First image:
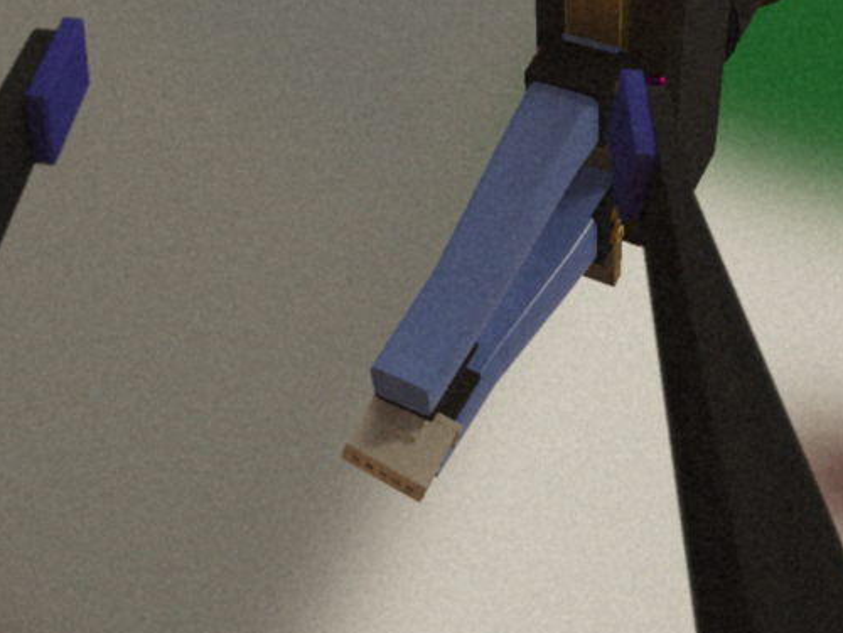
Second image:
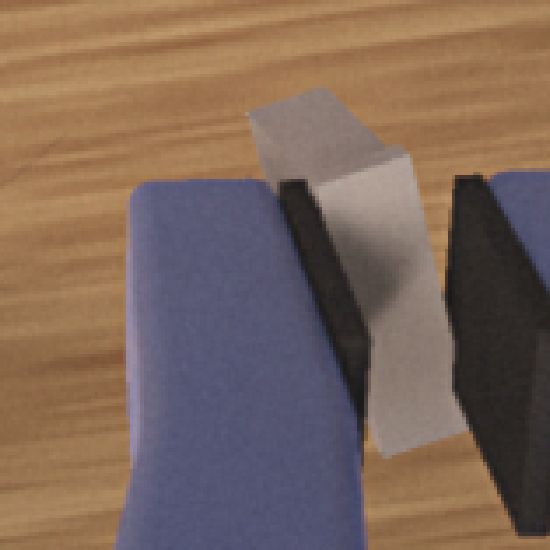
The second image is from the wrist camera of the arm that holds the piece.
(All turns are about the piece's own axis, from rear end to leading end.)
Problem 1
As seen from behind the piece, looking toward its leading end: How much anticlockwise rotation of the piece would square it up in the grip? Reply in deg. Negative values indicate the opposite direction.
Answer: -15.4

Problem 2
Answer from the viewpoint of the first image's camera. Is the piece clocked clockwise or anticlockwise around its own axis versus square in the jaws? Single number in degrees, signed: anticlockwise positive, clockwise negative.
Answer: -15.4

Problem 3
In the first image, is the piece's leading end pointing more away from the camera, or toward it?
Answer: toward

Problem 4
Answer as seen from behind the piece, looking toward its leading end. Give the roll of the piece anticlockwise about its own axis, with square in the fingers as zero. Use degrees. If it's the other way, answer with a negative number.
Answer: 15.4

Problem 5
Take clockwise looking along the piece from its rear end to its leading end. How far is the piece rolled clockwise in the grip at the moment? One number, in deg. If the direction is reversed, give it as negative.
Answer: -15.4
